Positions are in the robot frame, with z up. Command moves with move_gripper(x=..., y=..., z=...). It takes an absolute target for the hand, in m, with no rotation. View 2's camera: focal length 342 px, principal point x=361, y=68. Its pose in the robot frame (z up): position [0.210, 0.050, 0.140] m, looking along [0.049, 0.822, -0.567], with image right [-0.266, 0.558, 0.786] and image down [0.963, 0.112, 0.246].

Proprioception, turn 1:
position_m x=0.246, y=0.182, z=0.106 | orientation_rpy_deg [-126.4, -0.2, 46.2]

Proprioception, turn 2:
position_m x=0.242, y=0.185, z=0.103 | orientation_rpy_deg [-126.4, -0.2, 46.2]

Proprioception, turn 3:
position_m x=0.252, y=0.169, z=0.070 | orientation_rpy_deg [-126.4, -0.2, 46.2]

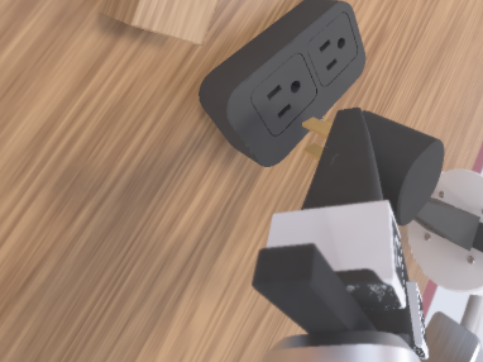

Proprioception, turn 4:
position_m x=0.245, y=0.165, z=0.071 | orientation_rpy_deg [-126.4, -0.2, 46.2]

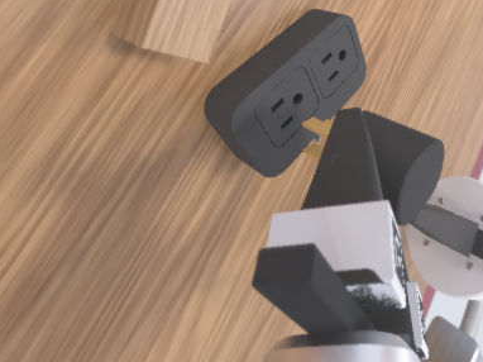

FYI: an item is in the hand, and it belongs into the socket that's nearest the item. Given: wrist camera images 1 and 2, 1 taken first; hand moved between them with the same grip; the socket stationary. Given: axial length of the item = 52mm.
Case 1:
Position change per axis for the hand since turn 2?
x=0.003, y=-0.020, z=-0.032
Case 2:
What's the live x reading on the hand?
0.245 m
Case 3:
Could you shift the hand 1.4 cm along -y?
move_gripper(x=0.245, y=0.151, z=0.071)
